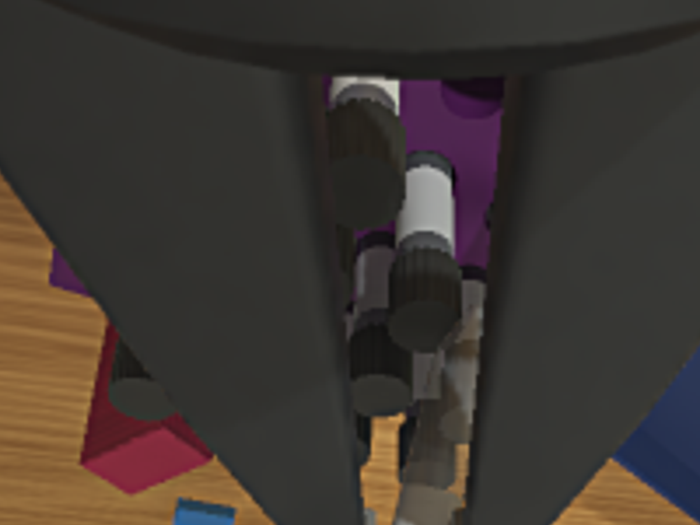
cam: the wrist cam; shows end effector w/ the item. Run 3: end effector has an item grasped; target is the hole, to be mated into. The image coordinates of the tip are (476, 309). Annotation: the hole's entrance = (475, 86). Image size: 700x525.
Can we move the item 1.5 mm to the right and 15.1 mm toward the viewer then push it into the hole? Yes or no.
No. Swing the item's tail end 15 degrees to the right and 18 degrees toward the viewer, pivoting on its tip. Then make that move, and guide it straight in.
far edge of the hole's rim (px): (476, 119)
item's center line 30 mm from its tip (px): (435, 477)
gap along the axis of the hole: 36.4 mm
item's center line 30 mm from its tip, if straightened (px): (482, 454)
